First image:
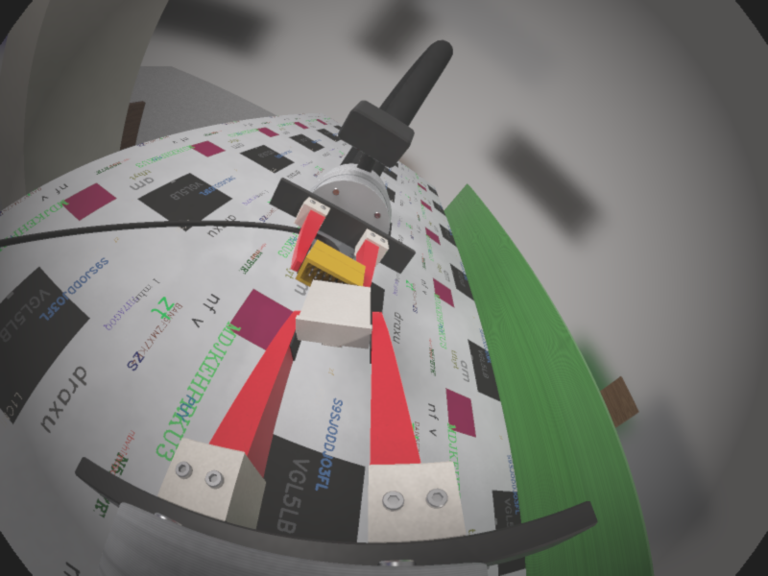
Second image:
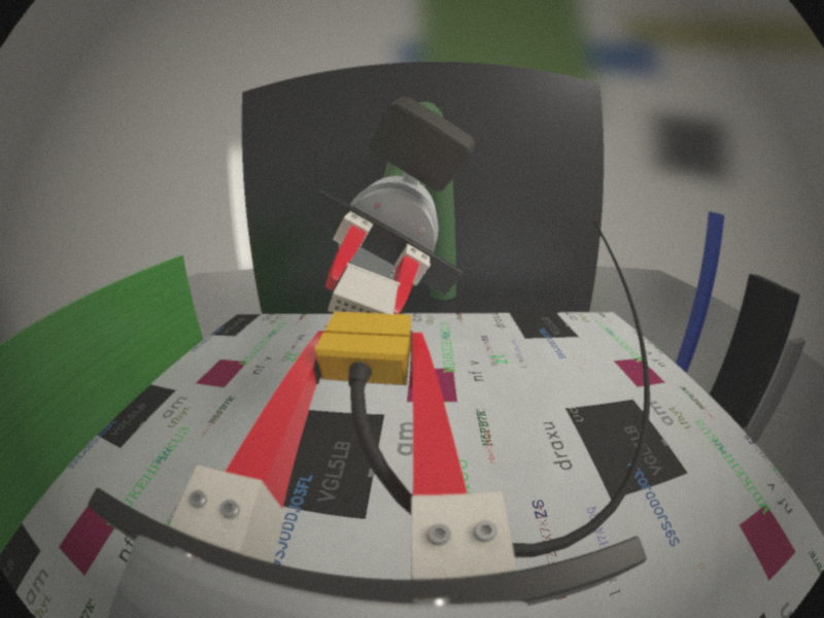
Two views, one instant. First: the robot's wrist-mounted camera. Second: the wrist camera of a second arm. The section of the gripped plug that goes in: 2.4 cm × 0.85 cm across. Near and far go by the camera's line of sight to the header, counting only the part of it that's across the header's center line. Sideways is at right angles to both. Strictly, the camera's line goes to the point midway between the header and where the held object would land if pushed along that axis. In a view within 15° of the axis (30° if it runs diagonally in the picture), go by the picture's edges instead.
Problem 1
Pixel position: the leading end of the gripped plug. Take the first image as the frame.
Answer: [340, 292]

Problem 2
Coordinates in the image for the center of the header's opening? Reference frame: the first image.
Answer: [328, 283]

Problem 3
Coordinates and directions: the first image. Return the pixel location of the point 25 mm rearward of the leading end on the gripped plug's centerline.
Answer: [333, 327]

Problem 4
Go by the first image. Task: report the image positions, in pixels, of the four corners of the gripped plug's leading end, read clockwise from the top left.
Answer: [313, 279], [370, 287], [367, 304], [312, 297]

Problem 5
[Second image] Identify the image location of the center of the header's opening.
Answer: [373, 327]

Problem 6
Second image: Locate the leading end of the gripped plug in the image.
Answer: [359, 313]

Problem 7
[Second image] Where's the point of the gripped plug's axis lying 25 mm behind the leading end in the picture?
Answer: [369, 284]

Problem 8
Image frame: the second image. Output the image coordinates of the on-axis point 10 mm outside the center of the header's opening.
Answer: [377, 314]

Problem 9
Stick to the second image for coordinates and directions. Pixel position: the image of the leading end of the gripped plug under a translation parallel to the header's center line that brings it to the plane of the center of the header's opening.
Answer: [356, 321]

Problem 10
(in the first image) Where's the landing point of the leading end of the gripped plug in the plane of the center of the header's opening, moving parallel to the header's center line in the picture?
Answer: [342, 285]

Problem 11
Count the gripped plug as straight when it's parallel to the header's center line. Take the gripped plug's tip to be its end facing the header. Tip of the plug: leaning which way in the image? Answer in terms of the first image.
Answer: Left

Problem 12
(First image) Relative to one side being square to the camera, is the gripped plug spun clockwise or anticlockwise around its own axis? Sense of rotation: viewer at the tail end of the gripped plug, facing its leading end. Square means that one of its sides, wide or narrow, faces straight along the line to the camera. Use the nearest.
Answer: anticlockwise

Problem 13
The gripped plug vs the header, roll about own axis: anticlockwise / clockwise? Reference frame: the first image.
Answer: anticlockwise

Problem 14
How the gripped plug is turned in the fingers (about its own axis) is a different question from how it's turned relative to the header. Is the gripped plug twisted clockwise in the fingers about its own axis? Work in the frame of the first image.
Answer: yes

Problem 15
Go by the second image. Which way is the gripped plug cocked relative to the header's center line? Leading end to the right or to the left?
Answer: right

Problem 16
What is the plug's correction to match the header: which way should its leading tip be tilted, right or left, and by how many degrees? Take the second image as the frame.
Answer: Left, 2 degrees
